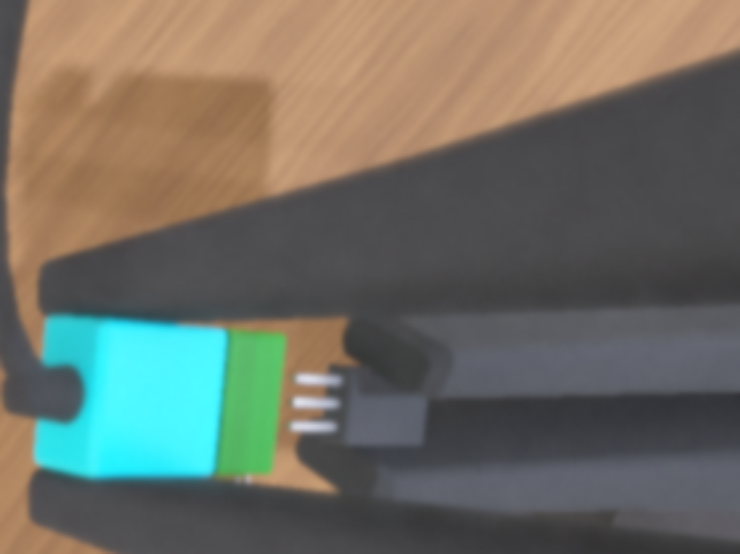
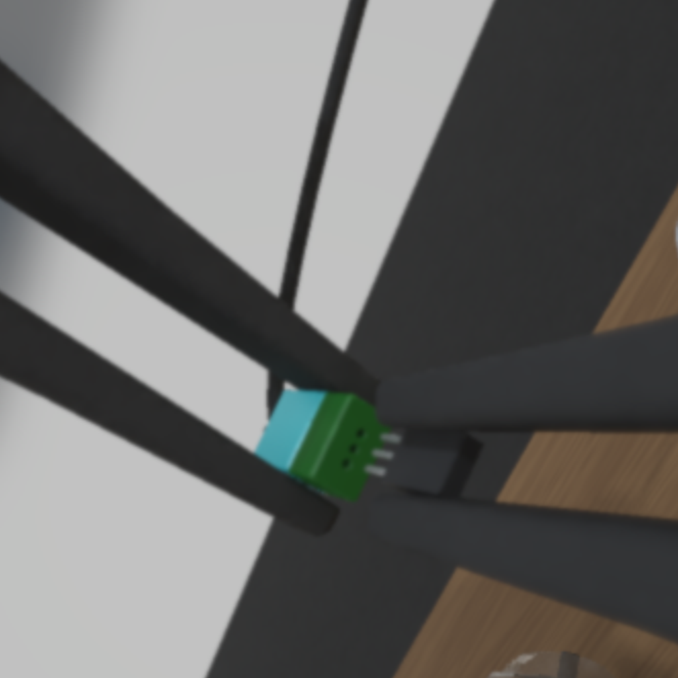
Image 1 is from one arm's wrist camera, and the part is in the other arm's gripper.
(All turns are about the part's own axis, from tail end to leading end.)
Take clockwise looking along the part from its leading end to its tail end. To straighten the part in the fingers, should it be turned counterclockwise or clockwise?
Clockwise
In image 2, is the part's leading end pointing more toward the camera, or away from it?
Away
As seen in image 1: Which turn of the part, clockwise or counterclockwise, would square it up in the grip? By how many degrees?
23° clockwise
